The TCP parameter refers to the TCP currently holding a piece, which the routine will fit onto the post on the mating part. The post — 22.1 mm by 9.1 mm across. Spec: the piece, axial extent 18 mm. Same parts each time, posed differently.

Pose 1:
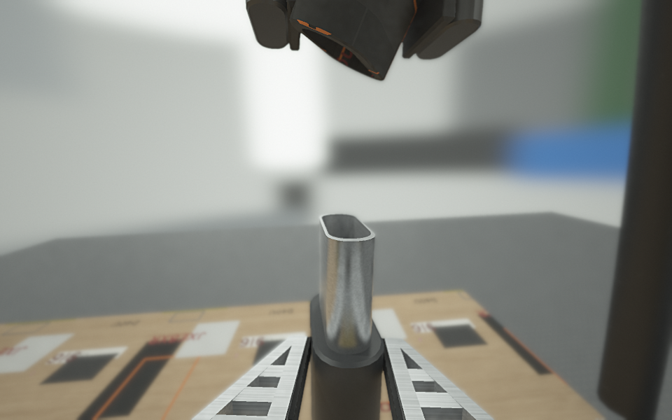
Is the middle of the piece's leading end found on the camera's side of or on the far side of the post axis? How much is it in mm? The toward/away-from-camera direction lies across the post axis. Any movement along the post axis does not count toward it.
1.7 mm to the far side
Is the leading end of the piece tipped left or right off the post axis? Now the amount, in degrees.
24° left
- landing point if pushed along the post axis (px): [341, 222]

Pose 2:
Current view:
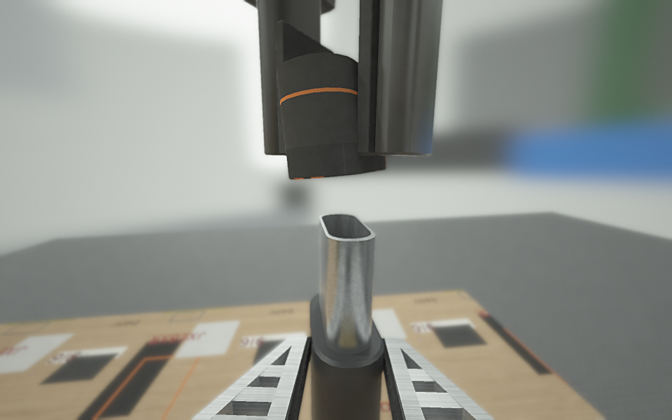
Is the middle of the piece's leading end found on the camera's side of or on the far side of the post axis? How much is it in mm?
2.0 mm to the far side
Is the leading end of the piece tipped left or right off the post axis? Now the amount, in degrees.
5° right
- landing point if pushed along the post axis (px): [342, 221]

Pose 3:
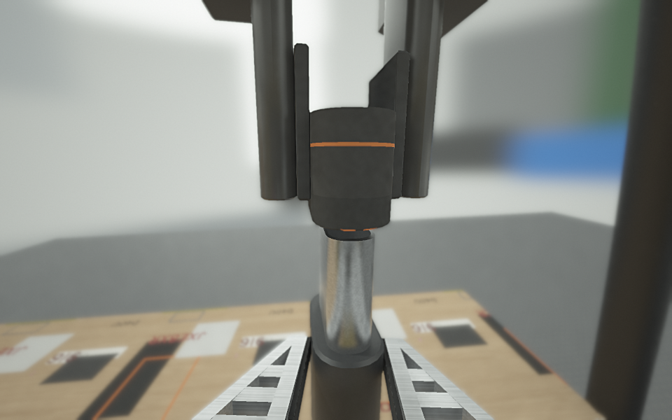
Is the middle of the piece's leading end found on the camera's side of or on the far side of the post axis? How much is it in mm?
0.0 mm
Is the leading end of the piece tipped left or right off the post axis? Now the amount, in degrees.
0°
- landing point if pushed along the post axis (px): [343, 224]

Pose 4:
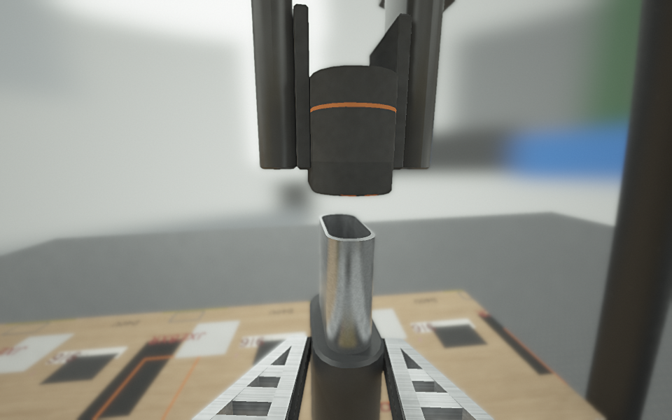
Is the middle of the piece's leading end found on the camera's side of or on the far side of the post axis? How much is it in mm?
0.0 mm
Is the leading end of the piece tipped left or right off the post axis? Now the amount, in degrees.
0°
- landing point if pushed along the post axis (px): [343, 224]
